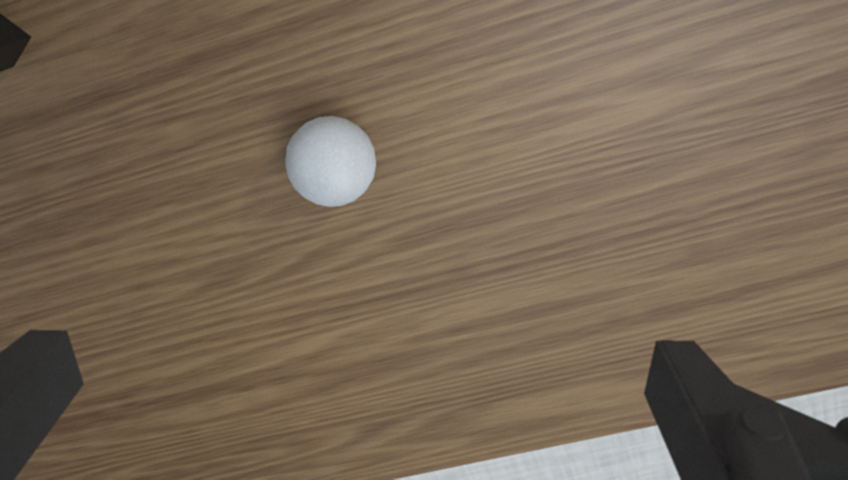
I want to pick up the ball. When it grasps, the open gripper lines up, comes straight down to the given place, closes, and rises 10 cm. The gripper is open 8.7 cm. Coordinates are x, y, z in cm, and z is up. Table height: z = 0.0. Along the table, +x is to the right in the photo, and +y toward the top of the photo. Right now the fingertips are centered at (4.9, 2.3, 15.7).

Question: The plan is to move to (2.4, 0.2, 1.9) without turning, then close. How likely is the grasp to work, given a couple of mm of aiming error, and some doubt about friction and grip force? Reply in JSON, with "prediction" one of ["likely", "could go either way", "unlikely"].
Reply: {"prediction": "likely"}
